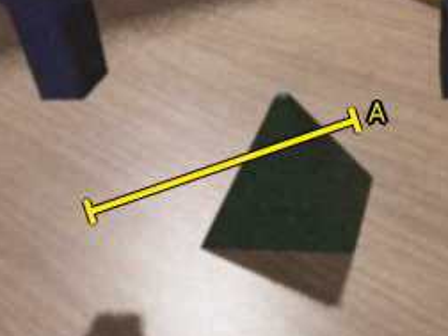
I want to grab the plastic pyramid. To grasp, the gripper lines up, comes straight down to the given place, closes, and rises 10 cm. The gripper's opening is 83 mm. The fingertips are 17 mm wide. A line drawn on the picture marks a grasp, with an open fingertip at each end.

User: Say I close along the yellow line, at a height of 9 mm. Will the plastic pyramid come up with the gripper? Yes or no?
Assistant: No
